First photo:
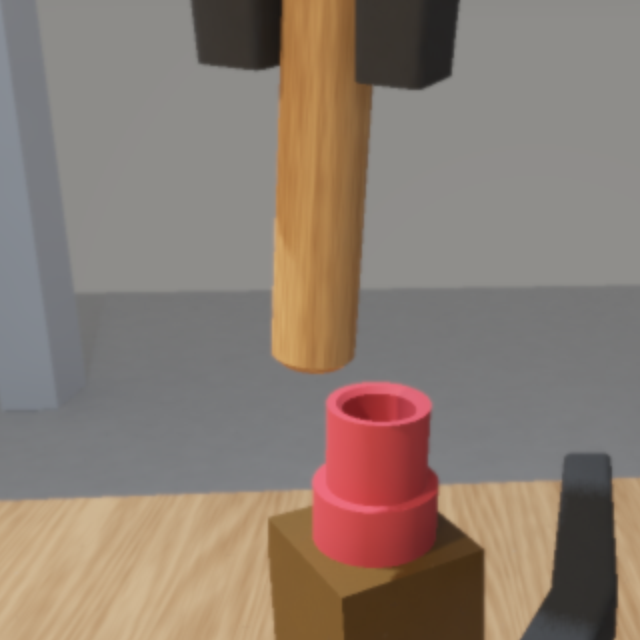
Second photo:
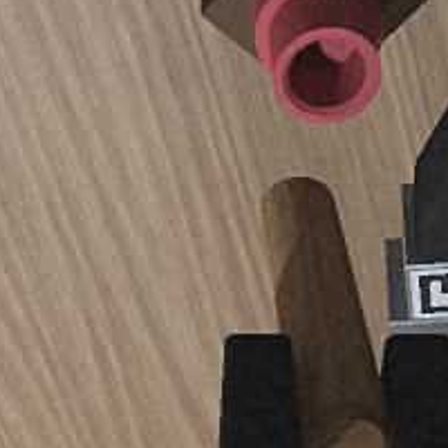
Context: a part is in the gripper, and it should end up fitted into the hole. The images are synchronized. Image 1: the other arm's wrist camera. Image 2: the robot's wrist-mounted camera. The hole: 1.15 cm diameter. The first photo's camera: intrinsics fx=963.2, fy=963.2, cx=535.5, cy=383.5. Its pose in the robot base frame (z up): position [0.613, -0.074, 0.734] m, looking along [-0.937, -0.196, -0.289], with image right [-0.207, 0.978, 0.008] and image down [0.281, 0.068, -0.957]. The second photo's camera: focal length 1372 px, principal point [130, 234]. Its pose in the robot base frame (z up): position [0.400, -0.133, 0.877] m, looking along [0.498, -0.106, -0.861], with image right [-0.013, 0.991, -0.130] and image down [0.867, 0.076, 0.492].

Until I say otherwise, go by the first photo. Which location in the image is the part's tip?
[313, 361]

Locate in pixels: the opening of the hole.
[379, 403]

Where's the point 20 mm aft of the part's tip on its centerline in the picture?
[320, 218]

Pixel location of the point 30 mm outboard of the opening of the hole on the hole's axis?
[386, 211]

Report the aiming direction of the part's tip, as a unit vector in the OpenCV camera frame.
[-0.14, 0.91, 0.39]

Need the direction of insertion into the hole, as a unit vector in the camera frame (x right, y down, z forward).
[-0.09, 0.92, 0.39]

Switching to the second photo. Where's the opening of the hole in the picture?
[327, 76]

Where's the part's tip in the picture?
[296, 203]

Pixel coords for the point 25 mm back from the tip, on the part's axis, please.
[318, 309]

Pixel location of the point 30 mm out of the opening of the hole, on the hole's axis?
[349, 187]

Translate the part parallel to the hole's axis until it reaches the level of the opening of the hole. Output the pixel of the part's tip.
[290, 161]

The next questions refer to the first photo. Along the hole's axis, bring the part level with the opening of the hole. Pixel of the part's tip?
[312, 437]

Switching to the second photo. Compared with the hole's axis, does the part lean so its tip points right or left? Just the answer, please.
Left

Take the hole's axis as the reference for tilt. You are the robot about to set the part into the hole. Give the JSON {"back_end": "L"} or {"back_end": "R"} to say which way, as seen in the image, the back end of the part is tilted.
{"back_end": "R"}

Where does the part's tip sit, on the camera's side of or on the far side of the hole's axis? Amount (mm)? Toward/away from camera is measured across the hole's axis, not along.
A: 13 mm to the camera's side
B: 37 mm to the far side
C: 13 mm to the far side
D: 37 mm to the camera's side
C

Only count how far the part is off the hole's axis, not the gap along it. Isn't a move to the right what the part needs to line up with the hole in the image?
Yes

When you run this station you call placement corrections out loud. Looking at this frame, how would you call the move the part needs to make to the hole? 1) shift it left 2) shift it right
2

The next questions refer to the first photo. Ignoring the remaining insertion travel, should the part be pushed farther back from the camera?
Yes.

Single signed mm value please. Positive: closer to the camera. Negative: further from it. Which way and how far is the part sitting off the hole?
12
